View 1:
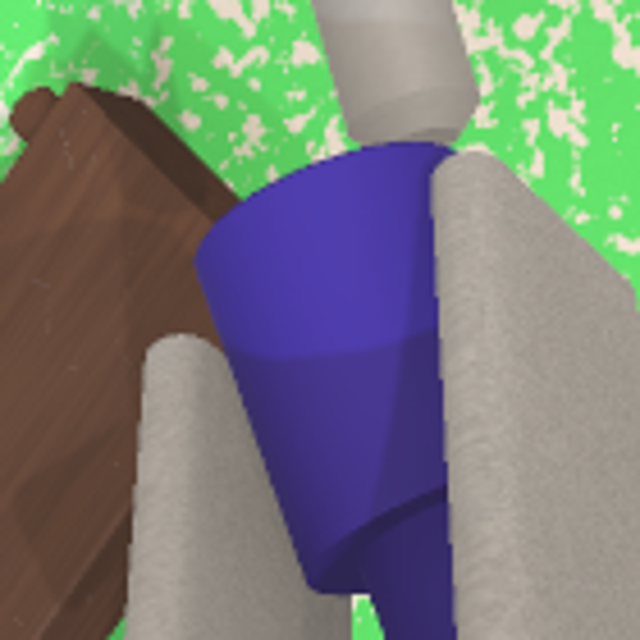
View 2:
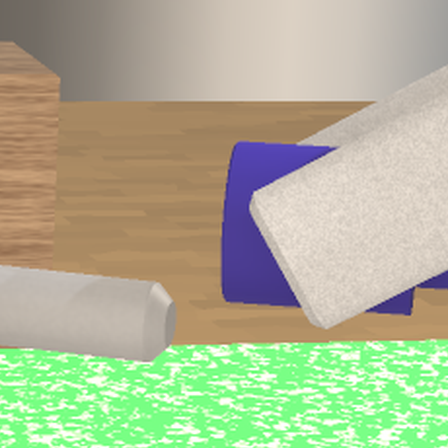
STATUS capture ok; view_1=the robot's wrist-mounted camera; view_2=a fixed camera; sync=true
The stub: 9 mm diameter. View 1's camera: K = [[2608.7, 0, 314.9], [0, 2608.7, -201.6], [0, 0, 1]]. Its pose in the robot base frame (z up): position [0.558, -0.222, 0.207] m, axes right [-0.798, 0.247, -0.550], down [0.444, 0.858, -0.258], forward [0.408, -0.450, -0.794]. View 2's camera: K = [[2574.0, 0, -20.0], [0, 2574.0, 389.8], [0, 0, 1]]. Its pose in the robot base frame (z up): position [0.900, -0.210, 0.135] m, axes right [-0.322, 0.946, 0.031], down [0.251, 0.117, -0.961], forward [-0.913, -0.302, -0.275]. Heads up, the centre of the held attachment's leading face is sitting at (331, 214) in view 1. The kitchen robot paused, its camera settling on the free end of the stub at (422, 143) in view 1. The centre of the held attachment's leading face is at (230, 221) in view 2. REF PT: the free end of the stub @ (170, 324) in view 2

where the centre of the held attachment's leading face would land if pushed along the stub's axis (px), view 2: (174, 216)
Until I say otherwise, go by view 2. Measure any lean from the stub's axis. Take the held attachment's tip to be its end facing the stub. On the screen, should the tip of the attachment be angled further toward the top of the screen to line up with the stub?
Yes
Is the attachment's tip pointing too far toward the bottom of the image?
Yes
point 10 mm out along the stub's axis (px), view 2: (258, 334)
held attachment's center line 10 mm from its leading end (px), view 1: (390, 365)
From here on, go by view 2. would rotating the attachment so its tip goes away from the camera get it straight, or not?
yes
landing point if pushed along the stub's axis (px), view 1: (305, 117)
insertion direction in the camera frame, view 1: [-0.25, -0.86, 0.45]
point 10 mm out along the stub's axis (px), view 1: (464, 289)
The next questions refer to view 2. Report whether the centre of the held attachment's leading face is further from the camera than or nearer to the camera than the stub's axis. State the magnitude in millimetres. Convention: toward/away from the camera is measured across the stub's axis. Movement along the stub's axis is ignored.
nearer, 3.7 mm
